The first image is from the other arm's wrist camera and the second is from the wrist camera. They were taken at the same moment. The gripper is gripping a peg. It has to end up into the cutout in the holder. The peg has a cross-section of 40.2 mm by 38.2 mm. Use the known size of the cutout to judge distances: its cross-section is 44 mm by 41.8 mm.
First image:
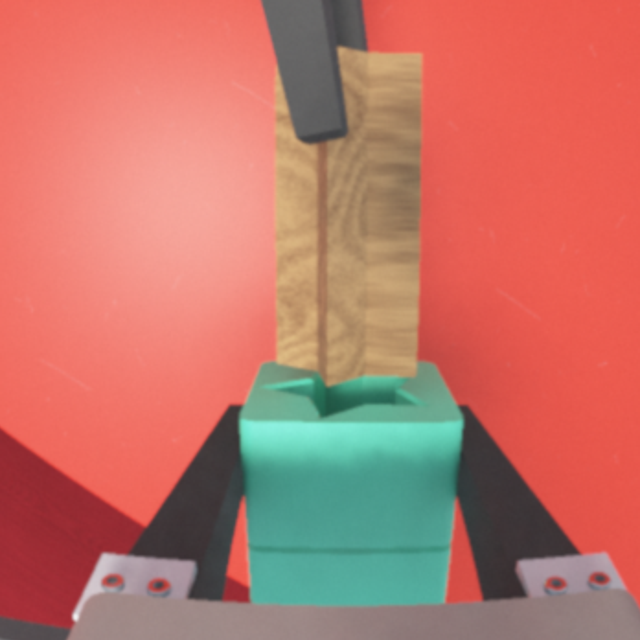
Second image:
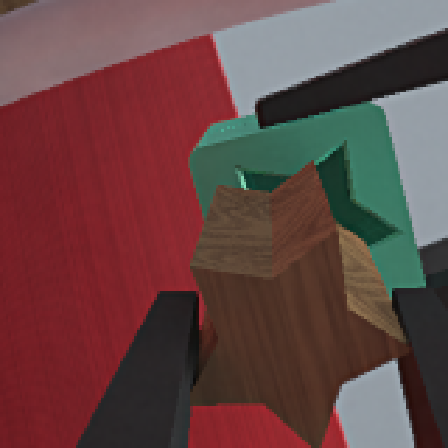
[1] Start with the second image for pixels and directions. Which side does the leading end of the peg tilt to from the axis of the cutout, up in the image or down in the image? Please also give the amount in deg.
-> 0°
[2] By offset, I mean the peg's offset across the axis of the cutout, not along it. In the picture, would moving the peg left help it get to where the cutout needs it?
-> No
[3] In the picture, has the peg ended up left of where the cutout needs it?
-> Yes
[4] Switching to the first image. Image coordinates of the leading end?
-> [351, 363]
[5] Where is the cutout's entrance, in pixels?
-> [349, 387]
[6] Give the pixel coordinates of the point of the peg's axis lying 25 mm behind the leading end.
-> [351, 277]
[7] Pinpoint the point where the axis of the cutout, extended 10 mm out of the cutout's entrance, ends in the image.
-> [350, 352]
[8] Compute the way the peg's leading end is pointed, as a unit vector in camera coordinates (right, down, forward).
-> [0.00, 0.98, 0.20]
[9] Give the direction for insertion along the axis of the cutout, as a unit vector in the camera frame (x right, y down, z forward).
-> [-0.01, 0.98, 0.20]
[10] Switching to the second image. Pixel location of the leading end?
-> [281, 236]
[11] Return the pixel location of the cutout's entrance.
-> [309, 227]
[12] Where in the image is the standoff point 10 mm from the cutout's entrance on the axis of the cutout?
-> [311, 235]
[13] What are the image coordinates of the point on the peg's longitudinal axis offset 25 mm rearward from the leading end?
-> [283, 259]
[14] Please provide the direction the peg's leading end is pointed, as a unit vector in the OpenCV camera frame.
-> [-0.01, -0.11, 0.99]
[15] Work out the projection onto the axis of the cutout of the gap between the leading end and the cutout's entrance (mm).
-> 4.7
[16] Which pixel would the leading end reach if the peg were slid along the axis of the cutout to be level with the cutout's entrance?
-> [281, 232]
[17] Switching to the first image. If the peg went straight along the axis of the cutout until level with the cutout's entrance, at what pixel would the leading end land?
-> [350, 379]
